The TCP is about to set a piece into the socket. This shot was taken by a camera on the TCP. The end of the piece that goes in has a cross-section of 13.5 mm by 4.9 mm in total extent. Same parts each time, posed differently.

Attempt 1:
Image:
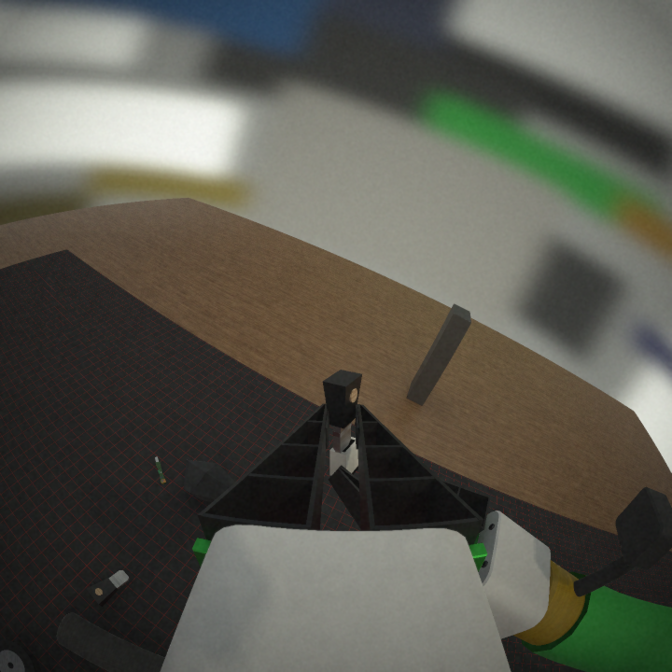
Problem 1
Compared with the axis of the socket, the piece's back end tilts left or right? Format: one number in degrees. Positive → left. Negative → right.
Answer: 0
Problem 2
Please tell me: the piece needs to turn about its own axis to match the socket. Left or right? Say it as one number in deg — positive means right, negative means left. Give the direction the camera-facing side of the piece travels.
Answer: 1
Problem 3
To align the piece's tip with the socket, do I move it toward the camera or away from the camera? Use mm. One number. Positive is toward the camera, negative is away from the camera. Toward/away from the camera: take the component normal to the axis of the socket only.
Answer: -4.6
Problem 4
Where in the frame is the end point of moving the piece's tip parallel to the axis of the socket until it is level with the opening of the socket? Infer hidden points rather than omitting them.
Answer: (341, 448)
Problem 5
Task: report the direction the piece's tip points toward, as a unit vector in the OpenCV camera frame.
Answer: [-0.01, 0.97, 0.26]

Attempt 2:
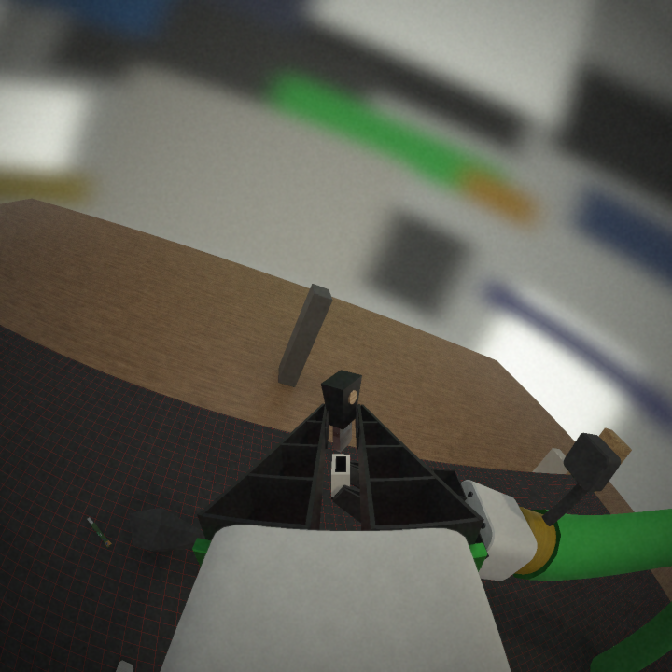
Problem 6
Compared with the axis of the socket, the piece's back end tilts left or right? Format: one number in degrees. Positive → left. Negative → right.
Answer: 1
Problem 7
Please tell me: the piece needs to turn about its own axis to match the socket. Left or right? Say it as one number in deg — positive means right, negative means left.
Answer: 31
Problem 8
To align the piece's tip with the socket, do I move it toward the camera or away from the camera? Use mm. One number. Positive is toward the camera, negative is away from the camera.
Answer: 3.1
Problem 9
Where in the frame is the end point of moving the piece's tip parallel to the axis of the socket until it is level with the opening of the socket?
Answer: (342, 460)
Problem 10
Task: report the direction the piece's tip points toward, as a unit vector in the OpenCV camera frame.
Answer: [0.02, 0.95, 0.32]

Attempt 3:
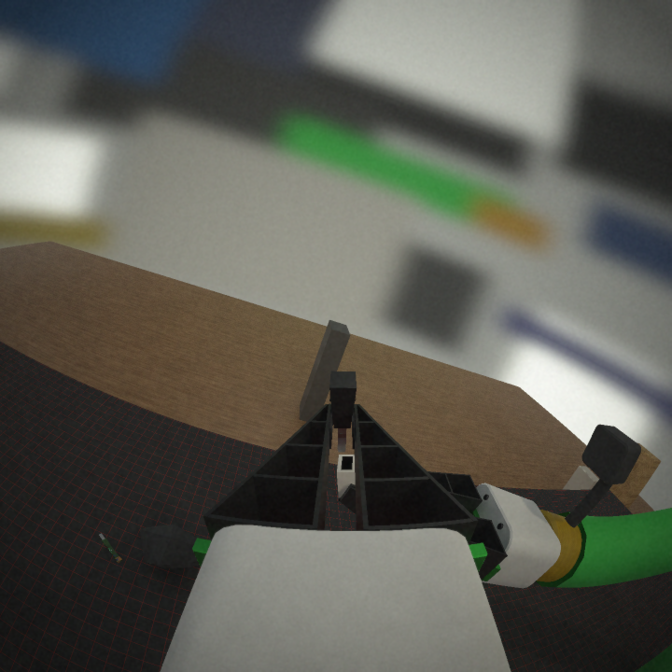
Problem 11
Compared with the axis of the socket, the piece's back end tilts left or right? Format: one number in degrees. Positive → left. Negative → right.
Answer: -4
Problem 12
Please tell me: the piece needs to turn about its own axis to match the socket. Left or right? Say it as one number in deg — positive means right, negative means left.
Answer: -3
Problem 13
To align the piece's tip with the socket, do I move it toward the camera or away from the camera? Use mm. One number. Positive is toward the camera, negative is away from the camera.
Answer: 3.3
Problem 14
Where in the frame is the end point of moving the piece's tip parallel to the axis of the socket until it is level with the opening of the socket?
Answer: (342, 460)
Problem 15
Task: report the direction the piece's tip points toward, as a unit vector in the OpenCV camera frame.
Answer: [-0.01, 0.95, 0.32]

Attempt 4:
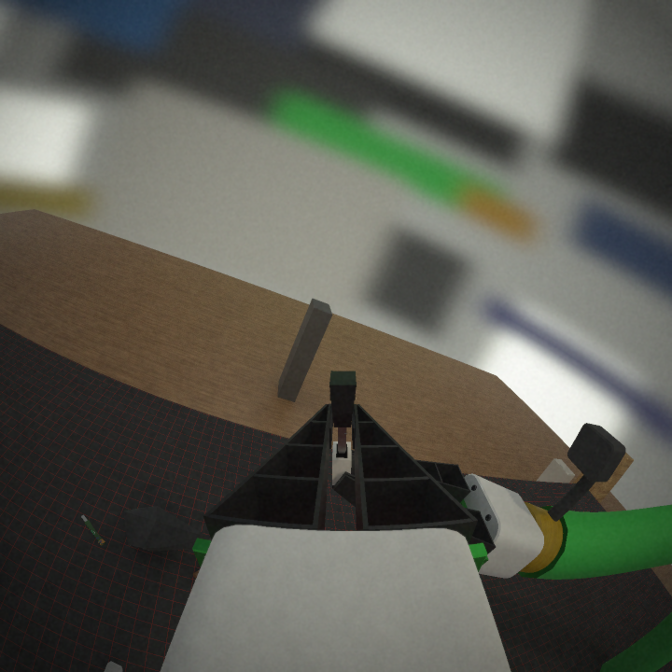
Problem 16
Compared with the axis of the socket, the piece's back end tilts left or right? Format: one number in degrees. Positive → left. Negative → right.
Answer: 0
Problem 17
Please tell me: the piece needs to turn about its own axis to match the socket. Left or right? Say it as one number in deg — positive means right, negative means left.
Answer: 0
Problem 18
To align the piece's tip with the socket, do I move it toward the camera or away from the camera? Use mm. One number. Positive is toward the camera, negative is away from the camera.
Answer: 0.0
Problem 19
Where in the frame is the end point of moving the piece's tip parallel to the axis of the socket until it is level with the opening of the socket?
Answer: (341, 450)
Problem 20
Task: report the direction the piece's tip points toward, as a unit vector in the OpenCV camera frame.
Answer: [-0.01, 0.97, 0.26]
